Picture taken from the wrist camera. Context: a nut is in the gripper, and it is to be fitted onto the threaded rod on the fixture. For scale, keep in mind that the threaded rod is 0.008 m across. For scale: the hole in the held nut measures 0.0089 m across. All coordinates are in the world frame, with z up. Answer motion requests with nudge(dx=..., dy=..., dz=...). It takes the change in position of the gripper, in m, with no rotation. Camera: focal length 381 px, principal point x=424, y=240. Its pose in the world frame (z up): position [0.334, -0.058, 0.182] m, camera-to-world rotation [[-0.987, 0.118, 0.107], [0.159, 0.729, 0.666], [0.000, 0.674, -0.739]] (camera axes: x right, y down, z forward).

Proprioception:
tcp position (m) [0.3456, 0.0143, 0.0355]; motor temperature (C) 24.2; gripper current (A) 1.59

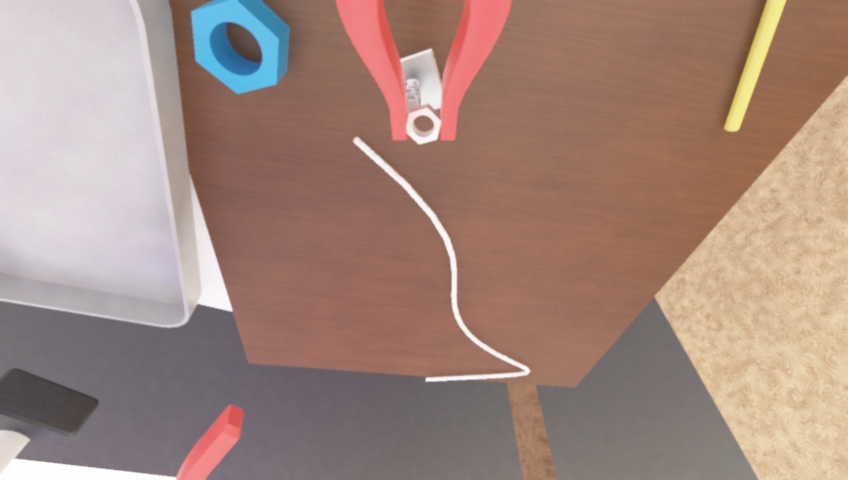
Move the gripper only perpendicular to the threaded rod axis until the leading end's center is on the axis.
nudge(dx=0.0049, dy=-0.0030, dz=0.0000)
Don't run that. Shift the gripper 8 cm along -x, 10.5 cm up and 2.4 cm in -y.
nudge(dx=-0.0800, dy=-0.0240, dz=0.1050)
